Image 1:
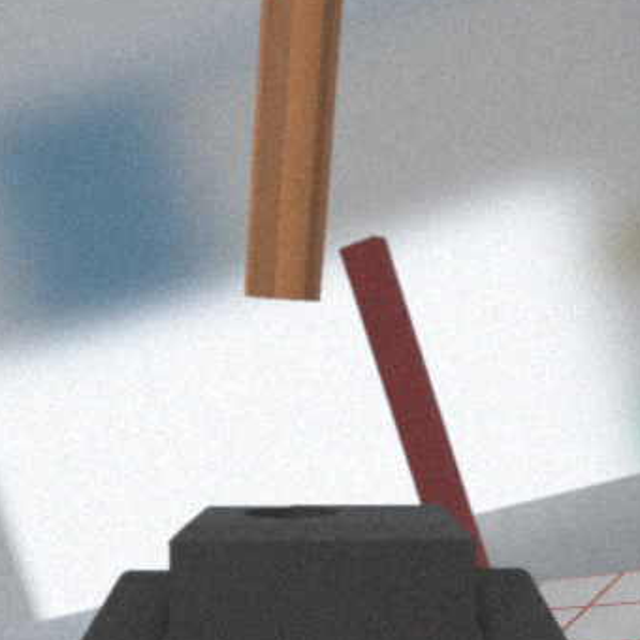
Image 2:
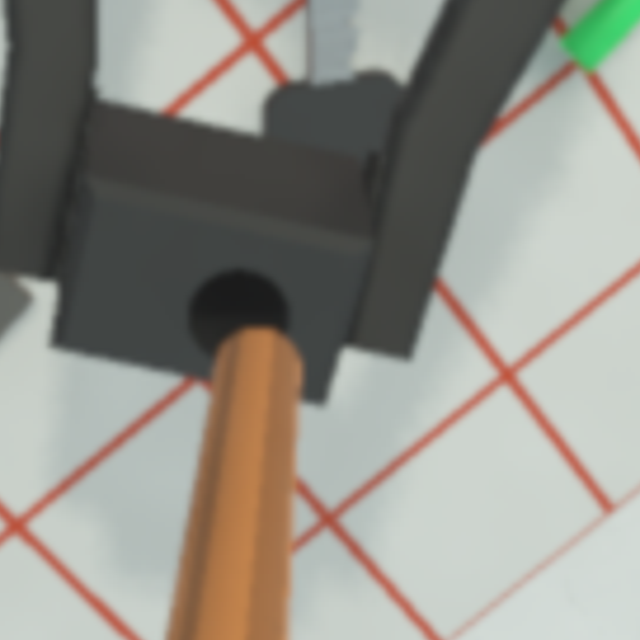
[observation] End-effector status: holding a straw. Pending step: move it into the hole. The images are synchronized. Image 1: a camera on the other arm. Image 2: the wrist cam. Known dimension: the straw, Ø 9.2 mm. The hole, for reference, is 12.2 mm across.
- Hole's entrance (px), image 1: [291, 512]
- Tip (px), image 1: [282, 298]
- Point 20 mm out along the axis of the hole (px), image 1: [290, 353]
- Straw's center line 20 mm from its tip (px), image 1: [293, 124]
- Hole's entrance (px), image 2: [238, 317]
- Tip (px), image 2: [257, 370]
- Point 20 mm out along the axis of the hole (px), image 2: [240, 387]
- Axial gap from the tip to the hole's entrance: 26.3 mm
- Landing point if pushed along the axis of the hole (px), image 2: [253, 279]
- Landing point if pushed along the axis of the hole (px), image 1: [284, 517]
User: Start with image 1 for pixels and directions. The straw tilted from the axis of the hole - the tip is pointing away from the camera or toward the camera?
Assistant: Away
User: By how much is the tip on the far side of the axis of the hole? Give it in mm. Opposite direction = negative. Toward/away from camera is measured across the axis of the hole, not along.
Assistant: -5.1
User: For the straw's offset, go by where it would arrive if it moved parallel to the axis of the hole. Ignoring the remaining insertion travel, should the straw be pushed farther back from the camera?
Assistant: Yes.
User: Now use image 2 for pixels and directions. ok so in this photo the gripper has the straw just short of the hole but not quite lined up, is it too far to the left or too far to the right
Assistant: too far to the right
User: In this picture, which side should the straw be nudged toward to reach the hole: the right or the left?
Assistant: It should be nudged toward the left.
